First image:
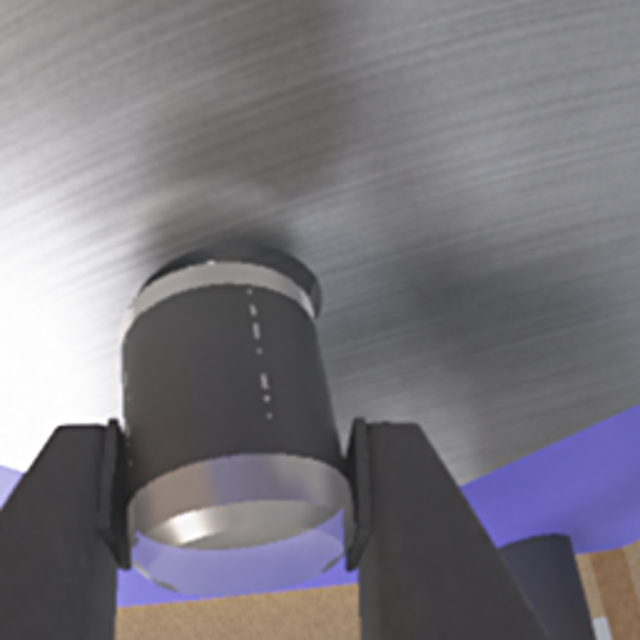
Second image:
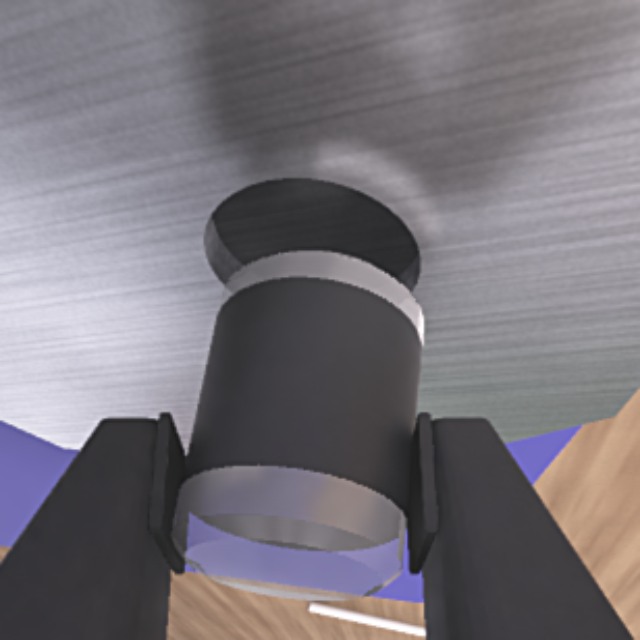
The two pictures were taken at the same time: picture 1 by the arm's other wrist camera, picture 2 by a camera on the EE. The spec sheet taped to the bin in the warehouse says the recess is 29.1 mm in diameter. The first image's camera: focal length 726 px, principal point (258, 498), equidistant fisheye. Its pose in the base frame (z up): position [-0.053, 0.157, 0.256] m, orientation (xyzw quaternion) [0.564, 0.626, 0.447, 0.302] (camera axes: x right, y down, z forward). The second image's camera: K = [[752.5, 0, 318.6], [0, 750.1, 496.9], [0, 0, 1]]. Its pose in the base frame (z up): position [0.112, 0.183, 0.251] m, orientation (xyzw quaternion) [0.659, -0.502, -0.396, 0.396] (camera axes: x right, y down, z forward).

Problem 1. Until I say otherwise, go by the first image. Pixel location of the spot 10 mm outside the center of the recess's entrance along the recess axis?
(235, 363)
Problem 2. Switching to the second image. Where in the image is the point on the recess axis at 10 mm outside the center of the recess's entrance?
(301, 324)
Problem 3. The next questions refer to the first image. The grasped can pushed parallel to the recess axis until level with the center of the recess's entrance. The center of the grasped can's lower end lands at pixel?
(213, 295)
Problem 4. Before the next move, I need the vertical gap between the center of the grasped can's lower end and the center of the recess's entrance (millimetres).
4.5
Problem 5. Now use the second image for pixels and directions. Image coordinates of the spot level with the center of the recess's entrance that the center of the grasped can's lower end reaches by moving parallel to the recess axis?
(327, 282)
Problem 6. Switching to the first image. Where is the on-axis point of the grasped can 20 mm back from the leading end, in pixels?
(230, 437)
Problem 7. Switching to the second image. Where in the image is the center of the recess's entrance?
(311, 261)
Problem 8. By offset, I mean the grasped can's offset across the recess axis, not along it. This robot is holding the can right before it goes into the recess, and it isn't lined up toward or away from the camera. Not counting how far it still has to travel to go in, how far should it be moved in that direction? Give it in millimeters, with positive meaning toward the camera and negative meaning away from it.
+3.8 mm
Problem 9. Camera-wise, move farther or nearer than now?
Nearer
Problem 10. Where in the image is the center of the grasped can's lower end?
(323, 309)
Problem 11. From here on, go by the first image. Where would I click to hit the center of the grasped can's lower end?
(215, 318)
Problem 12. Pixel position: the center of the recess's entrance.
(228, 311)
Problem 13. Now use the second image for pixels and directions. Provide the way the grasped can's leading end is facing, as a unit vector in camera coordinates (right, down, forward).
[0.13, -0.92, 0.37]
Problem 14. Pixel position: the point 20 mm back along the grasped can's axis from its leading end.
(303, 440)
